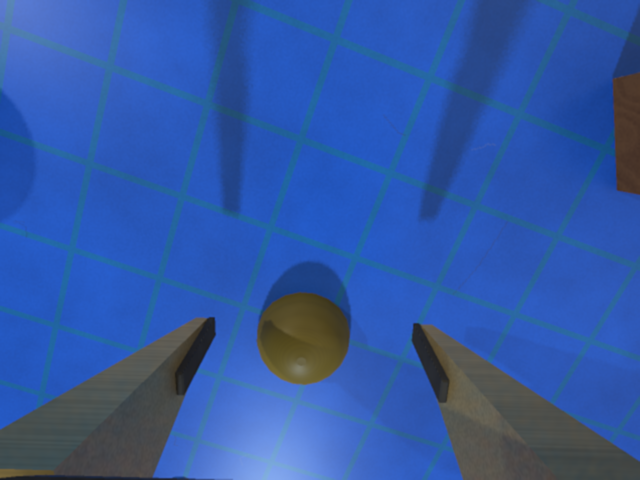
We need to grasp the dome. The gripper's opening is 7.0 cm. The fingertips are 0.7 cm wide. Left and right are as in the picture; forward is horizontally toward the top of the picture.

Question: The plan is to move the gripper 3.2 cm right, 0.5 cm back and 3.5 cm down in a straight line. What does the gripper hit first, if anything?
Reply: The dome
